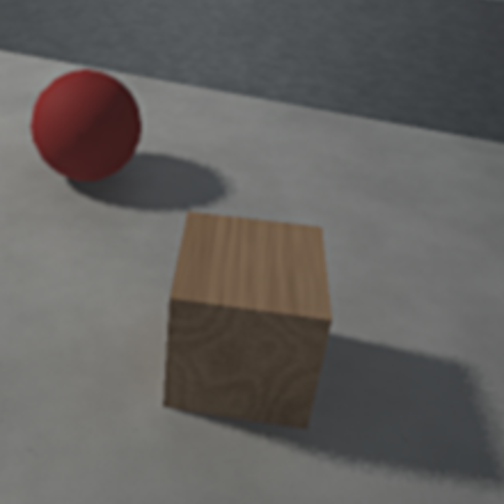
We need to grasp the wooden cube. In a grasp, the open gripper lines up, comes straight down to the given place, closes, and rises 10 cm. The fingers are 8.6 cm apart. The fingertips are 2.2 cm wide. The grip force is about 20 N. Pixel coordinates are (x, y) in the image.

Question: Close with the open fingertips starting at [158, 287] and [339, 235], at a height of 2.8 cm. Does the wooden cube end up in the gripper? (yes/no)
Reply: no
